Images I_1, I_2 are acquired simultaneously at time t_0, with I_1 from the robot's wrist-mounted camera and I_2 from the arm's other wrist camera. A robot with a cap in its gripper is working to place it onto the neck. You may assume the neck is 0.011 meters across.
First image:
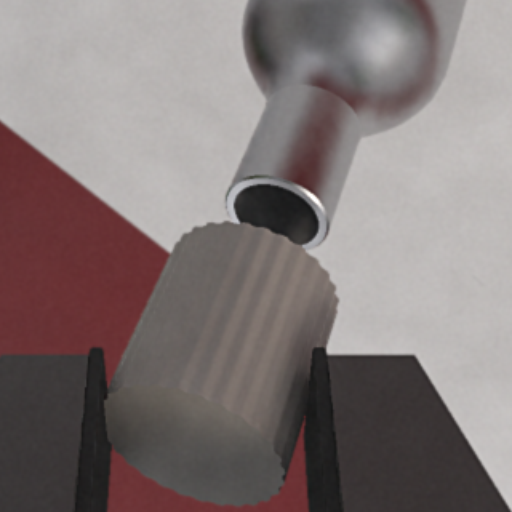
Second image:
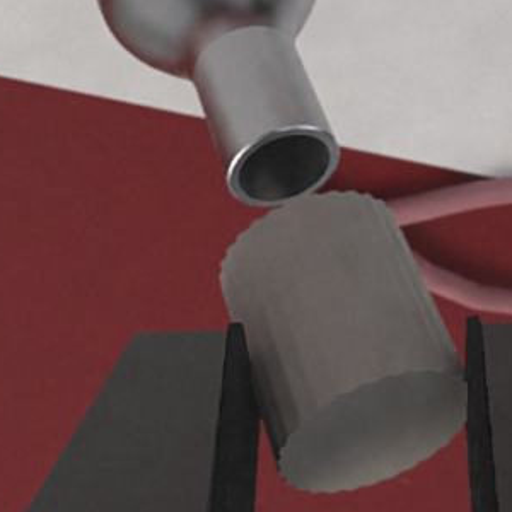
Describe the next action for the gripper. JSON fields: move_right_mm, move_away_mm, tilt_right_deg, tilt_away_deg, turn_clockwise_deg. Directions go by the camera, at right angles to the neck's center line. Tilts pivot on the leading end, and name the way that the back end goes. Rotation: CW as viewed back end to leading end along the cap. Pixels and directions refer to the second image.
{"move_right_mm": 0.6, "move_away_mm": -0.8, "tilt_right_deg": 0, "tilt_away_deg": 0, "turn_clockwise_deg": 0}

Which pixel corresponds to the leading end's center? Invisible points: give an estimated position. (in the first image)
(253, 282)

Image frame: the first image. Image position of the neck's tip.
(276, 216)

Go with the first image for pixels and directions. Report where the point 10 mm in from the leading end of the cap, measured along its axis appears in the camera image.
(219, 369)

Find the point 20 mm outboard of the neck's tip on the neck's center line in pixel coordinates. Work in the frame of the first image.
(212, 380)

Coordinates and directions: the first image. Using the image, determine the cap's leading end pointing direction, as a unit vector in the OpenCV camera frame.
[0.33, -0.60, 0.73]

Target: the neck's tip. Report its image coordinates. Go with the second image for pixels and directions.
(284, 168)

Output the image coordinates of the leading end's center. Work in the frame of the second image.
(309, 253)

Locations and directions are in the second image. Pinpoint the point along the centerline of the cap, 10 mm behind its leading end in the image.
(345, 348)

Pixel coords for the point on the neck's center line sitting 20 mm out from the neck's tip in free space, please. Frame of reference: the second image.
(353, 347)

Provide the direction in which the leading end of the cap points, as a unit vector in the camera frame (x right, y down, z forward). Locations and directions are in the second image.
[-0.33, -0.63, 0.70]

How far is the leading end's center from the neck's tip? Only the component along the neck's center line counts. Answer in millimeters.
9.4 mm

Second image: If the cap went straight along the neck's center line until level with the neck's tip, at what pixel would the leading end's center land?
(280, 176)

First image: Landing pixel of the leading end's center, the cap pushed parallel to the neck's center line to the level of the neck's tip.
(281, 211)
